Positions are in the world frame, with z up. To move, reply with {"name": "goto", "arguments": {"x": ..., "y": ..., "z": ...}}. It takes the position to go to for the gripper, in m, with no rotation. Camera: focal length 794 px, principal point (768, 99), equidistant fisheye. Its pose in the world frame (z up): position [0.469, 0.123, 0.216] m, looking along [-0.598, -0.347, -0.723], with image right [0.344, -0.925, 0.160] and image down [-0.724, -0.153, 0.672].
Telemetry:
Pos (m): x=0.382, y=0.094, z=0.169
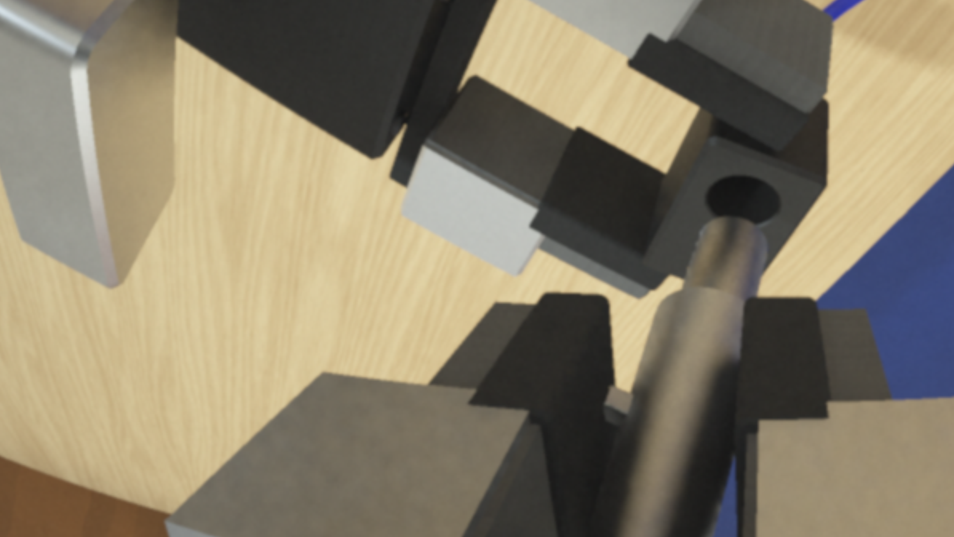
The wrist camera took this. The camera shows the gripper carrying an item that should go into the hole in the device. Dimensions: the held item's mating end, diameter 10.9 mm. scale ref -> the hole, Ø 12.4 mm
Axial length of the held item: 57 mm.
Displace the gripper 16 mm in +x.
{"name": "goto", "arguments": {"x": 0.398, "y": 0.094, "z": 0.169}}

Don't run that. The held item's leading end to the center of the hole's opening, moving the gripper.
{"name": "goto", "arguments": {"x": 0.378, "y": 0.089, "z": 0.157}}
